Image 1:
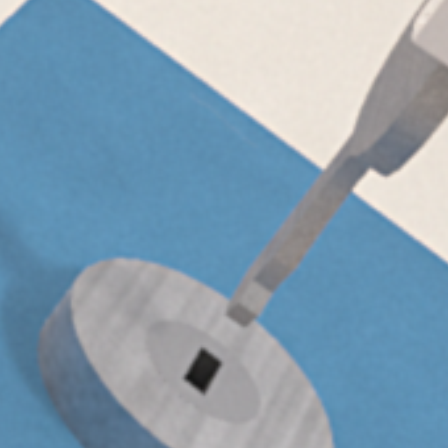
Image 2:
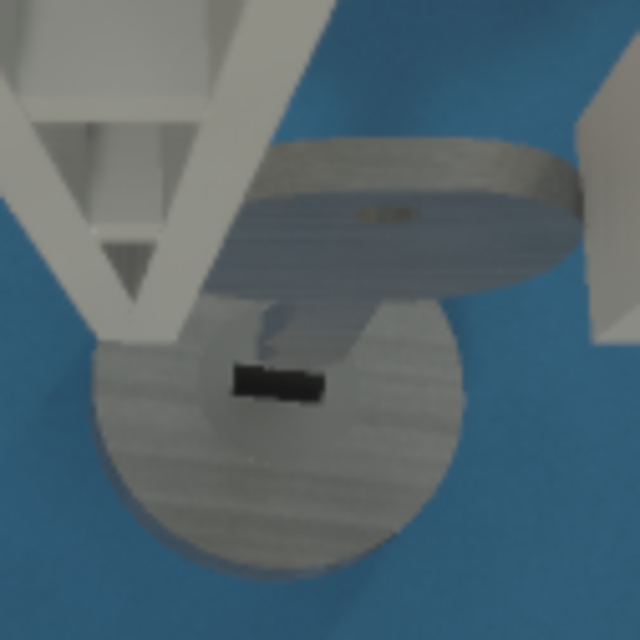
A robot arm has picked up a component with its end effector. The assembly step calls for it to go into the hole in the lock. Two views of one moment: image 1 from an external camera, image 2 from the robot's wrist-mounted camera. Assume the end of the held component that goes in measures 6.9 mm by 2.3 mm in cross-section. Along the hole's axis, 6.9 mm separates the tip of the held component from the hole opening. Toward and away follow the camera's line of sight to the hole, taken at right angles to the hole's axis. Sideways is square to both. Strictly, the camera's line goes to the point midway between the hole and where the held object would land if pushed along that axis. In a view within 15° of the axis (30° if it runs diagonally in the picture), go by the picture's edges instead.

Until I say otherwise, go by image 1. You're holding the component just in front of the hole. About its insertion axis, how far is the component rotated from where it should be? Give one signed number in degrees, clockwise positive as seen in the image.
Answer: -7°
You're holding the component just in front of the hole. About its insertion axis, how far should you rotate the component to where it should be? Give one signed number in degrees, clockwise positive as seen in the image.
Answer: +7°
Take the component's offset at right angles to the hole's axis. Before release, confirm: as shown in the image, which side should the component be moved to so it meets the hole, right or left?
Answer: Right
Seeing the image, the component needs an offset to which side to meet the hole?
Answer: The right
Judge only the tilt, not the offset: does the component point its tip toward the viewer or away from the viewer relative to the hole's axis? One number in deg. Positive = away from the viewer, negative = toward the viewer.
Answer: 0
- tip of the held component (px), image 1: (236, 316)
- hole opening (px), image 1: (202, 370)
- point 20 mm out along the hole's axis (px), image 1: (317, 220)
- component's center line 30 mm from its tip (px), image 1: (414, 82)
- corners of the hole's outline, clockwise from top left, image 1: (201, 346), (222, 363), (204, 396), (182, 379)
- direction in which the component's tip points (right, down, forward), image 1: [-0.49, 0.79, 0.36]
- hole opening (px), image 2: (278, 384)
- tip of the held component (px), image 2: (291, 356)
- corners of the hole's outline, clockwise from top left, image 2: (234, 363), (325, 374), (322, 405), (231, 395)
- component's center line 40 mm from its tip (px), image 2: (376, 205)
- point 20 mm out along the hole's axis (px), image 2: (314, 322)
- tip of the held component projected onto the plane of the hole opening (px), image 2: (279, 376)
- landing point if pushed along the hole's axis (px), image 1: (197, 366)
